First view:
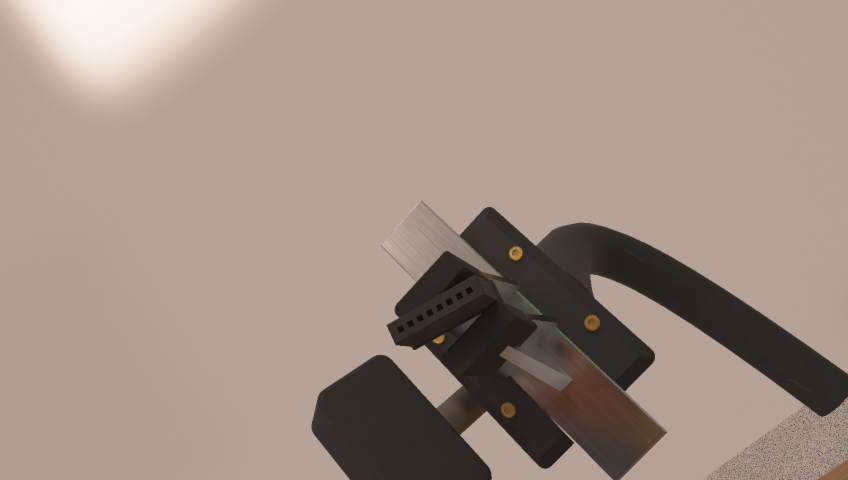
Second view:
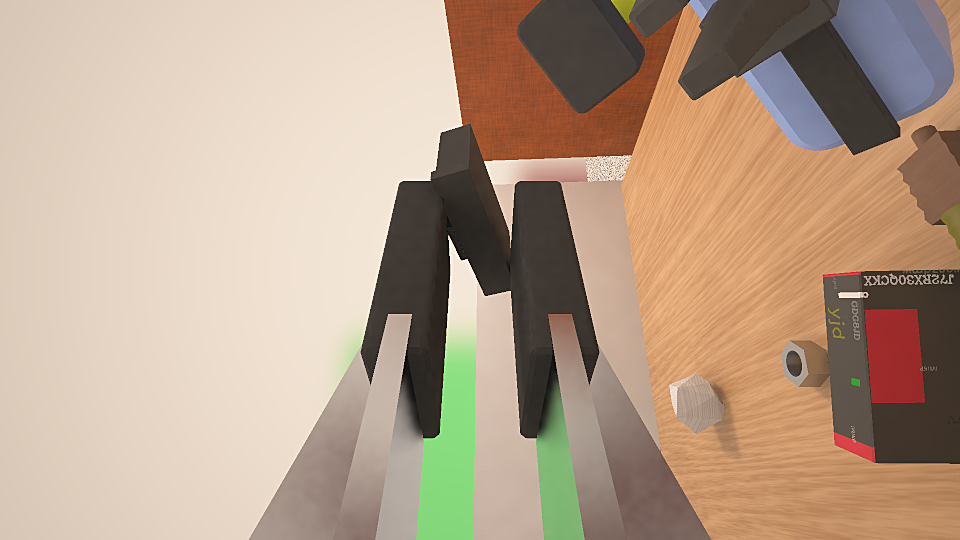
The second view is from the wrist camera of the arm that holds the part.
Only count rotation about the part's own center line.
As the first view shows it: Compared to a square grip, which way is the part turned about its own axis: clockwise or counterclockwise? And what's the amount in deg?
clockwise, 18°
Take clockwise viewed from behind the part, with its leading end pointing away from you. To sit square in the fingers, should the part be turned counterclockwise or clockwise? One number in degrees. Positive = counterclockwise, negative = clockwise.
-18
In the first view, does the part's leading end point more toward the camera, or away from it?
toward
